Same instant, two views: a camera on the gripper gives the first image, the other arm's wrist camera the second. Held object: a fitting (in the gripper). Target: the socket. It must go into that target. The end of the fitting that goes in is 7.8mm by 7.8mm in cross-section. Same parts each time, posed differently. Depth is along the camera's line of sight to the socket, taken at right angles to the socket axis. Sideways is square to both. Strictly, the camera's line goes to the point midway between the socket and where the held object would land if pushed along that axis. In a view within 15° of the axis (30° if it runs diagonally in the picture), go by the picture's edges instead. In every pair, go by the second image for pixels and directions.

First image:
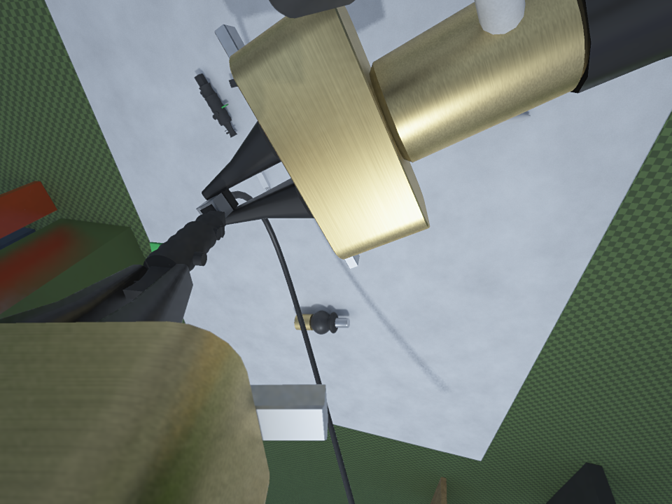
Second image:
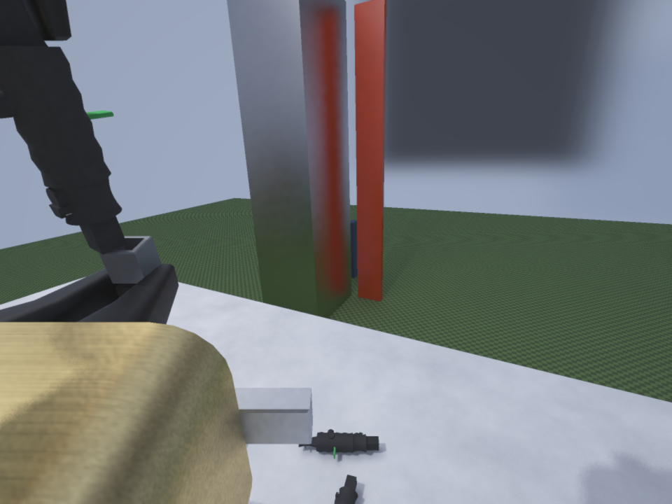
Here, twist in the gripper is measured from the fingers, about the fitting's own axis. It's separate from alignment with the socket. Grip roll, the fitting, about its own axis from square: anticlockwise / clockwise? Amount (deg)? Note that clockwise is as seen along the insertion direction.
Clockwise, 6.5 degrees

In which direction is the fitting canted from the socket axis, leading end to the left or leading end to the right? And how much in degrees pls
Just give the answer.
0.0 degrees

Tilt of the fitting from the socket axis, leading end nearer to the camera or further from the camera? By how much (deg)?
0.0 degrees

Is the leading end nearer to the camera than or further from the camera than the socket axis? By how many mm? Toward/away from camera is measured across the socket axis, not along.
Nearer, 0.1 mm

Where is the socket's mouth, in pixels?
(126,244)

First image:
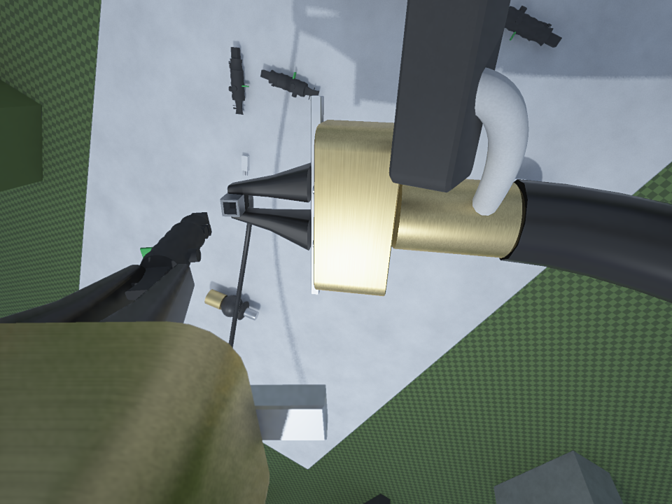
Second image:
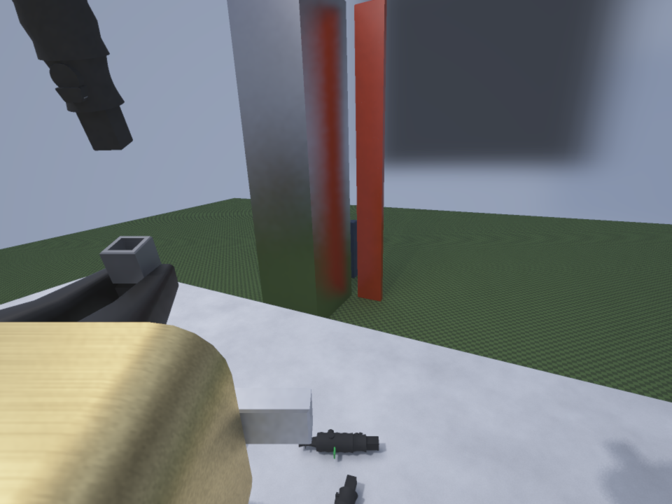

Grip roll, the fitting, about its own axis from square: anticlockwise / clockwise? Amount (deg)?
0.0 degrees

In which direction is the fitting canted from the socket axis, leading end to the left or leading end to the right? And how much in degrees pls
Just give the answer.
Right, 3.8 degrees

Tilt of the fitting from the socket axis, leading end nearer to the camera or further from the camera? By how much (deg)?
Further, 5.0 degrees

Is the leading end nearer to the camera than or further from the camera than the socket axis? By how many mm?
Further, 1.2 mm

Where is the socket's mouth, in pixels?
(126,244)
